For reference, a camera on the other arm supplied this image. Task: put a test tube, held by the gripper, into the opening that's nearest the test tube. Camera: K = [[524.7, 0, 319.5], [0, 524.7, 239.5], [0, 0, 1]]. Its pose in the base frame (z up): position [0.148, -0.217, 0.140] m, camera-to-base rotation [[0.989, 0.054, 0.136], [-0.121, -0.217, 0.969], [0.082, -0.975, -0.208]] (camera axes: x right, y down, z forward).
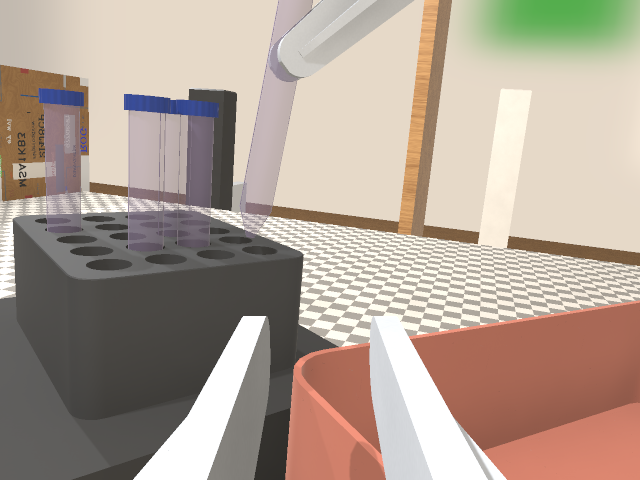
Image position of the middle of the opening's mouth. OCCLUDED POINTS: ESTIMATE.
[260, 250]
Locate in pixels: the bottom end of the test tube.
[250, 236]
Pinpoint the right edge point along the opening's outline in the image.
[277, 251]
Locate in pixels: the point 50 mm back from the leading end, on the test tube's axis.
[271, 124]
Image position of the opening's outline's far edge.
[260, 246]
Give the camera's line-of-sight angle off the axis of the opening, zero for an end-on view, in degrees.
76.4 deg
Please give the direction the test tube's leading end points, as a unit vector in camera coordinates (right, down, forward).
[-0.21, 0.97, 0.14]
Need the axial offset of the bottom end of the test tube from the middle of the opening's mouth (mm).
5.4 mm
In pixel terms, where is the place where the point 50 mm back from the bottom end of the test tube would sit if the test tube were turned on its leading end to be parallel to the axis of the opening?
[256, 121]
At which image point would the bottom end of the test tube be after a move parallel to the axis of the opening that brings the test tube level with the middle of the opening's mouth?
[249, 248]
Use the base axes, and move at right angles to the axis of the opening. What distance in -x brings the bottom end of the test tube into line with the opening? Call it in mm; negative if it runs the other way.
-4.7
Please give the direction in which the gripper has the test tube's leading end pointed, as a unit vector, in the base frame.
[-0.13, -0.05, -0.99]
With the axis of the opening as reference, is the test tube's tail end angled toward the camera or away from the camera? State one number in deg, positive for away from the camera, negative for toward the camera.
3.2
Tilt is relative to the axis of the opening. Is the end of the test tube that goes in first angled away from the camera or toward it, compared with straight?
toward
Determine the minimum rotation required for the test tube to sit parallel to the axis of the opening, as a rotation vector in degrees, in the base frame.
[3, -8, 0]
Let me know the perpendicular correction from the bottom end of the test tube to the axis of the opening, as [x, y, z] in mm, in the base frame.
[4.7, -2.2, 0.0]
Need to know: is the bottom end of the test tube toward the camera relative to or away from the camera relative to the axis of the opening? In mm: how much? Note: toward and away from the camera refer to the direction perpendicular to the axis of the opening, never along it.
away, 2.1 mm
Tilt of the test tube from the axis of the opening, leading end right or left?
left
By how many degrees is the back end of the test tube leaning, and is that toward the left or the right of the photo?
7.6°, toward the right.
